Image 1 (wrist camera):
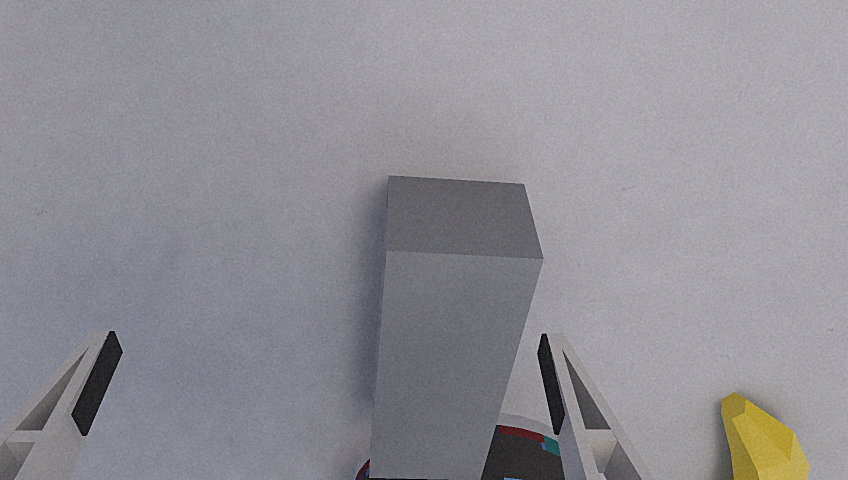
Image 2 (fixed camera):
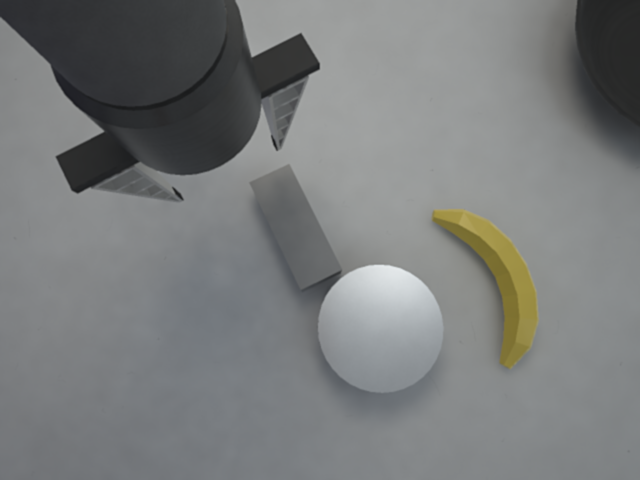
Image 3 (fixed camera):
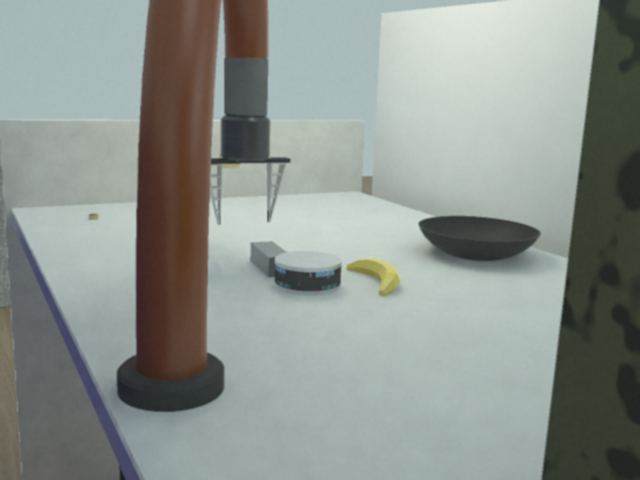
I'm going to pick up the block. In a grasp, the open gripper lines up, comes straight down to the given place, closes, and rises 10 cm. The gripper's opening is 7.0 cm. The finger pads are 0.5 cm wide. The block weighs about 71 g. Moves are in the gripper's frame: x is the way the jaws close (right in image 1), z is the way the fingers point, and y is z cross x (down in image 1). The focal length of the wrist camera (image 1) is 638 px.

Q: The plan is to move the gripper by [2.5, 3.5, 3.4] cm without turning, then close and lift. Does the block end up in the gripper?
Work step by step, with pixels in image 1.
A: Open fingertips: [311, 332] and [596, 333]
Their height above the table: 2.1 cm
Way in: clear.
The fingers overlap it by 0.6 cm from their tips.
Width at the pads: 3.2 cm
Once gripped, the pads press on it head-on.
Weight: about 71 g
Center of mass: [439, 344], 1.3 cm horizontally from the middle of where it's gripped
The pads can hold that.
Answer: Yes
